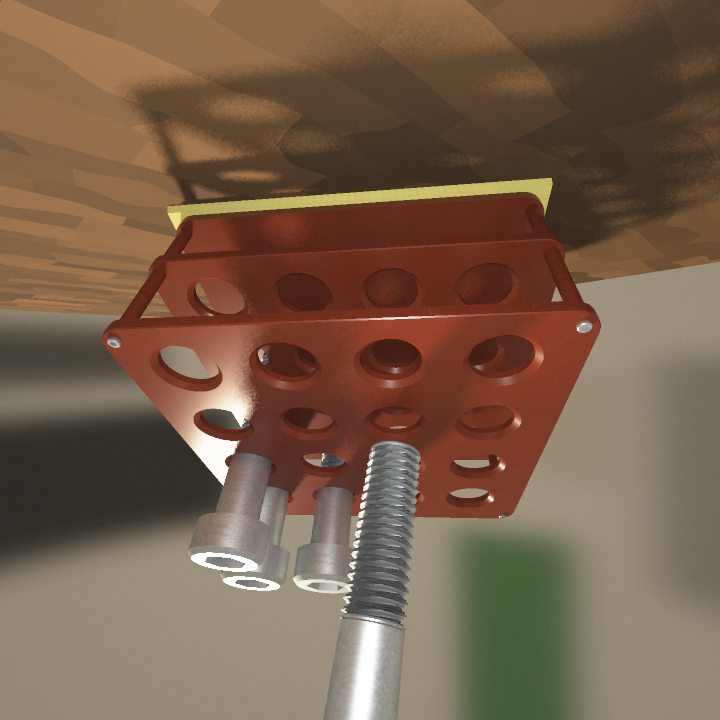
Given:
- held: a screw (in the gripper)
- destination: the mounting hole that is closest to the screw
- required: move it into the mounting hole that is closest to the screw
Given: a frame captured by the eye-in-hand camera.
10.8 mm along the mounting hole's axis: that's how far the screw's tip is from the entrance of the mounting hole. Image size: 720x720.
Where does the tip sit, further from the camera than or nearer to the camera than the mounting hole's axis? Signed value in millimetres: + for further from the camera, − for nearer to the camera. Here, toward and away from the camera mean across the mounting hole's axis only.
2.8

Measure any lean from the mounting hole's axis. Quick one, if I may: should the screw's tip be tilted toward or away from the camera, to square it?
Away

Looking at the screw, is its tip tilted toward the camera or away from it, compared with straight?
toward

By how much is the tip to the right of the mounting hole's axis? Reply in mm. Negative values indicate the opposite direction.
0.1

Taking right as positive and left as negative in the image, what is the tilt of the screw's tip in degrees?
7°

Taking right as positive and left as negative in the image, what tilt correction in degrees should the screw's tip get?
-7°
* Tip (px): (395, 452)
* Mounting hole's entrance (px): (395, 424)
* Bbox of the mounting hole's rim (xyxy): [369, 409, 421, 437]
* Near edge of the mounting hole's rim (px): (395, 409)
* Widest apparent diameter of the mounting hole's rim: 52 px
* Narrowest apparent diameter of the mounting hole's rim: 28 px
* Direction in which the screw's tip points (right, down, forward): [0.17, -0.76, 0.62]
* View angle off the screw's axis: 63°
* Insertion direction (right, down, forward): [0.06, -0.75, 0.66]
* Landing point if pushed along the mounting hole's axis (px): (395, 428)
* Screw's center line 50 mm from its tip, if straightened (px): (394, 601)
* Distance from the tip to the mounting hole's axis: 2.8 mm
